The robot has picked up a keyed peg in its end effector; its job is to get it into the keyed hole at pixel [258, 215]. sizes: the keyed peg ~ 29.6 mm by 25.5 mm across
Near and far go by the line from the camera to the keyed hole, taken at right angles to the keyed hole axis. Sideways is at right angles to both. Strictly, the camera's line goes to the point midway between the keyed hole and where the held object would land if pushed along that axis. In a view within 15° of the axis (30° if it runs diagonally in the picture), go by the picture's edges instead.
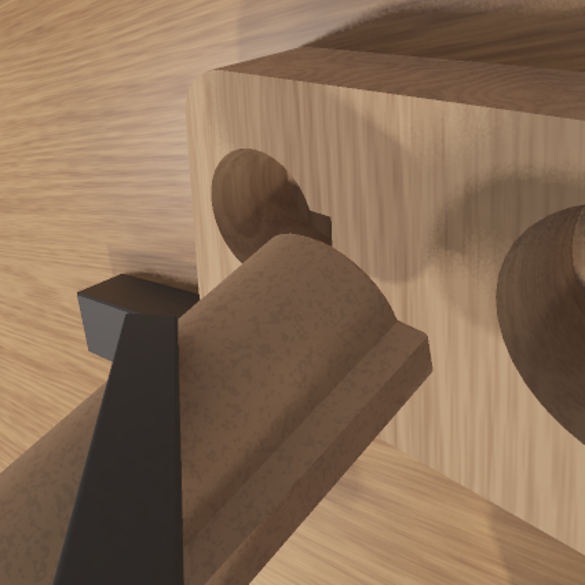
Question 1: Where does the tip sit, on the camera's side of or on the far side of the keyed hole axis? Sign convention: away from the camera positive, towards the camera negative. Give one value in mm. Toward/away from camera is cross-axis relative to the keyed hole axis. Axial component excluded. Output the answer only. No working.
-27
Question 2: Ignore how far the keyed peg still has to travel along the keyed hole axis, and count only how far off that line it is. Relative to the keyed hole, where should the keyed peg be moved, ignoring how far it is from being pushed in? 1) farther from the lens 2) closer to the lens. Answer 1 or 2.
1
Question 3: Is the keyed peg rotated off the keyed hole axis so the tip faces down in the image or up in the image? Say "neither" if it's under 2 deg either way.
Up
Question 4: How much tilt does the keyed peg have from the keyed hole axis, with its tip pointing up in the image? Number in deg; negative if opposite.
14
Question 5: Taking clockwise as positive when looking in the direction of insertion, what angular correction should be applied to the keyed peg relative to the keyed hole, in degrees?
-4°
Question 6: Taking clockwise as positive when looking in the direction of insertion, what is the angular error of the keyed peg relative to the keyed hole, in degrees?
4°
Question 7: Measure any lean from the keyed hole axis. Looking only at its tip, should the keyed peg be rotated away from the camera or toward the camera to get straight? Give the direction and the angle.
Away from the camera, 10°
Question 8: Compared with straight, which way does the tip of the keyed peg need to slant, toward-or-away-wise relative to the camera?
Away from the camera
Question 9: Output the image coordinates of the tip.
(332, 299)
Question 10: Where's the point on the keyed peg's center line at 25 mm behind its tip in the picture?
(222, 406)
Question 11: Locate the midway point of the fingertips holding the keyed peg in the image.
(150, 436)
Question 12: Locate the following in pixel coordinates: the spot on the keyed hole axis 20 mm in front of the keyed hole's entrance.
(184, 245)
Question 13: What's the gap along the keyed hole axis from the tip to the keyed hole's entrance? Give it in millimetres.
18 mm
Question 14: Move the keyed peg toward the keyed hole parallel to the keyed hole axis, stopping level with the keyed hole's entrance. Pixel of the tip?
(402, 261)
